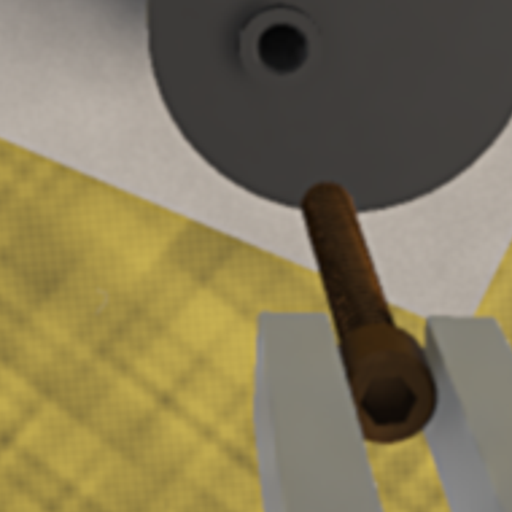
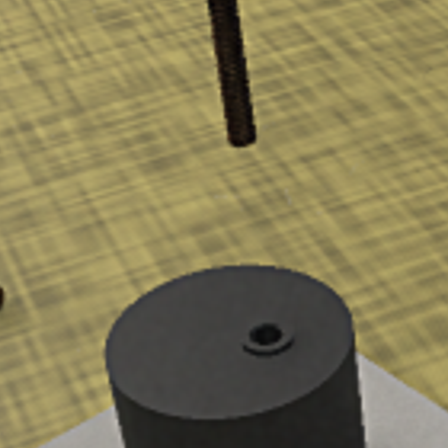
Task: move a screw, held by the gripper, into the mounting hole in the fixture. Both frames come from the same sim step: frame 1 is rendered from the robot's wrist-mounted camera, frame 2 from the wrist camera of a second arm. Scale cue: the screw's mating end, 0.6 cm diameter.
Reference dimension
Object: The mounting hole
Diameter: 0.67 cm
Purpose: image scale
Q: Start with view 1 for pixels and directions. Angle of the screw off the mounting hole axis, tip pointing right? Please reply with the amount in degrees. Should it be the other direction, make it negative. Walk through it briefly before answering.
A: Tip at (325, 204)
30 mm back along its center line: (367, 334)
If it were straight, that would be at (356, 331)
The difference has a component of 9.6 px right
At about 10.23 px/mm, that's 9.6 / 10.23 = 0.9 mm
Its back end leans asin(0.9 / 30) = 2° that way, so its tip points left
Final answer: -2

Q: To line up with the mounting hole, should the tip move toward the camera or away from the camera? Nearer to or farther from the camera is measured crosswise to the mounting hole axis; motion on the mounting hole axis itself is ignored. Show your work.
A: View 1: tip at (325, 204), mounting hole at (281, 48)
View 2: tip at (242, 141), mounting hole at (266, 334)
Let g be the gap along the axis, d the offset away from view 1's camera, and s the offset to the right in view 1
s ≈ 0.9 mm
In view 1 it looks 18.1 mm out along the axis: 0.33 g + 0.94 d - 0.01 s = 18.1
In view 2 it looks 38.0 mm out along the axis: 0.8 g + 0.56 d + 0.2 s = 38.0
Solving: g = 44.8 mm, d = 3.5 mm
Final answer: Toward
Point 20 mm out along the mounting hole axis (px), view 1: (293, 100)
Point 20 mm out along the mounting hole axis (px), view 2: (256, 255)
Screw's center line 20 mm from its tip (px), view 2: (229, 49)
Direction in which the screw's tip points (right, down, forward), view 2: [0.03, 0.83, 0.56]
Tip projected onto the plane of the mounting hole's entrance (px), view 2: (266, 324)
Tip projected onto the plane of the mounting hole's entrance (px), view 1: (293, 69)

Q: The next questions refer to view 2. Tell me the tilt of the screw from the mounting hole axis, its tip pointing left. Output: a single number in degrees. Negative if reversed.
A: -1
